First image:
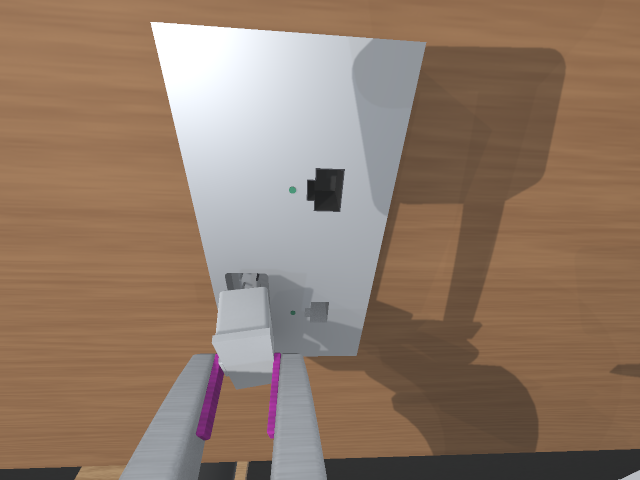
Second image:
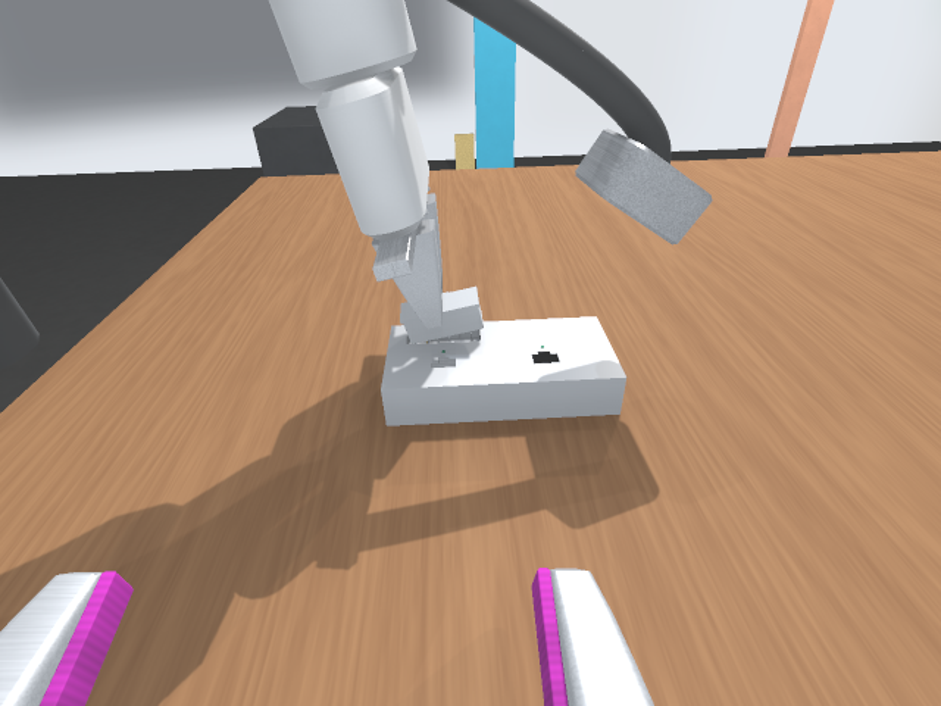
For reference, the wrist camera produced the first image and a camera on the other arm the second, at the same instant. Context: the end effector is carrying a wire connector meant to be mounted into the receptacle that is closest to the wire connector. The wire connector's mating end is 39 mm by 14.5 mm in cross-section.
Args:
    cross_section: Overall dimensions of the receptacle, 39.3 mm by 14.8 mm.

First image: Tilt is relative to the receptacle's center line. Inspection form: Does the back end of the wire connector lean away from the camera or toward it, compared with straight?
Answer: The back end leans 9.4° away from the camera.
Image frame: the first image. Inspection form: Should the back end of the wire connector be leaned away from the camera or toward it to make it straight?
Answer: The back end should be leaned 9.4° toward the camera.
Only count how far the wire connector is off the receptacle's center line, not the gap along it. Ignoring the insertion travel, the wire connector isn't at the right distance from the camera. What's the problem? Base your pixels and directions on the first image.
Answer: It's too close to the camera.
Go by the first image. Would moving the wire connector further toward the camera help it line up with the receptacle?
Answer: No
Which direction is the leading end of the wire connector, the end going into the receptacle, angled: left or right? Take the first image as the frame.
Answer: left
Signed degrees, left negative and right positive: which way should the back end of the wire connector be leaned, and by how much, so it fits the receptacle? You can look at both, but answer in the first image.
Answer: -11.3°
